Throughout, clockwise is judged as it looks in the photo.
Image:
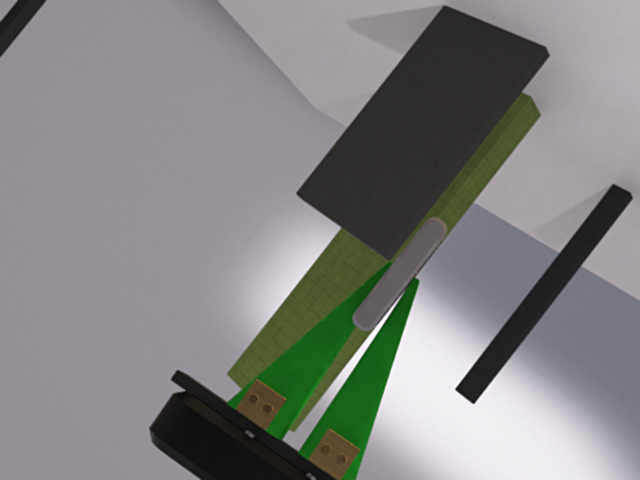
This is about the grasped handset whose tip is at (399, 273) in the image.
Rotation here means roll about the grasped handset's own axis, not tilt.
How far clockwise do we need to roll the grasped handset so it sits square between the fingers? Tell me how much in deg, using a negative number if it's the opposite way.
-5
